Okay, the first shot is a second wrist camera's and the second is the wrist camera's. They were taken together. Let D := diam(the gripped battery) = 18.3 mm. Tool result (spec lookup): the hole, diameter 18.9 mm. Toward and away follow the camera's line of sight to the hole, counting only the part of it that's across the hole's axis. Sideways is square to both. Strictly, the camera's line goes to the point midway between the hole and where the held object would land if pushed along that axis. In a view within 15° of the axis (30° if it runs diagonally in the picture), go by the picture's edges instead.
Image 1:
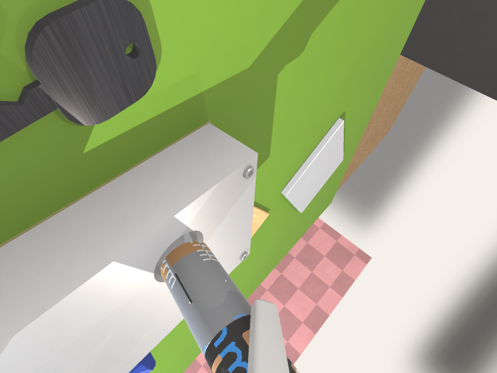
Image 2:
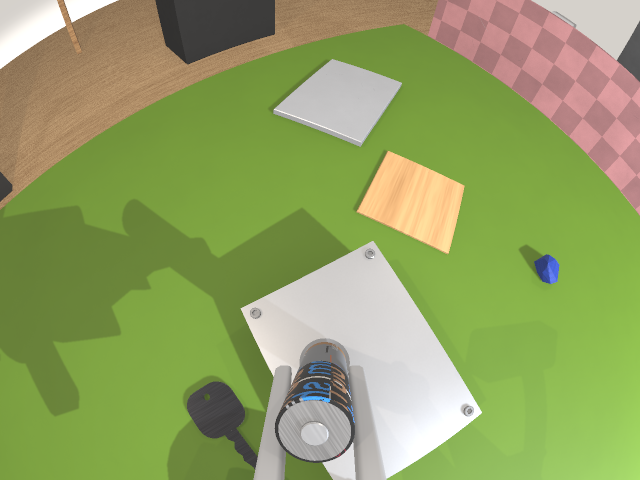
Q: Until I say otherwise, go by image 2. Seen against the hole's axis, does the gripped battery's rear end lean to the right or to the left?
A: Left
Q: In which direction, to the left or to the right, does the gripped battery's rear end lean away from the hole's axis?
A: Left
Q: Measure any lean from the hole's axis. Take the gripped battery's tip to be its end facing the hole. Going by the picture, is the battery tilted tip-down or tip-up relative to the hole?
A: tip-up
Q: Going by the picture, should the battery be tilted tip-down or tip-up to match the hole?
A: tip-down
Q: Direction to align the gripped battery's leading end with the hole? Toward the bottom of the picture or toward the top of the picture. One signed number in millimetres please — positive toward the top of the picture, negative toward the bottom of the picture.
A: -0.1
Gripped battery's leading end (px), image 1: (185, 261)
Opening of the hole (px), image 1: (180, 256)
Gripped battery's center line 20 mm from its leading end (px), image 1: (212, 304)
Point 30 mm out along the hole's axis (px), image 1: (242, 315)
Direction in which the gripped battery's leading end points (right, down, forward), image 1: [-0.55, -0.51, 0.66]
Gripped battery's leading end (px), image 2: (324, 362)
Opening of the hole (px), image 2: (324, 362)
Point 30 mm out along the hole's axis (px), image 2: (324, 358)
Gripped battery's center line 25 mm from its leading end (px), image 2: (322, 379)
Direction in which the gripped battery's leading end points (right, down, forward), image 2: [0.05, 0.14, 0.99]
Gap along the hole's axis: 2.7 mm
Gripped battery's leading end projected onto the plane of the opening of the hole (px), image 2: (324, 362)
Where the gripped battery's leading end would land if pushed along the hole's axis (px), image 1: (180, 256)
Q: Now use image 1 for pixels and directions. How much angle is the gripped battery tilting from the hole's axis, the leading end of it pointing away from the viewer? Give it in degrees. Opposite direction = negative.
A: 14
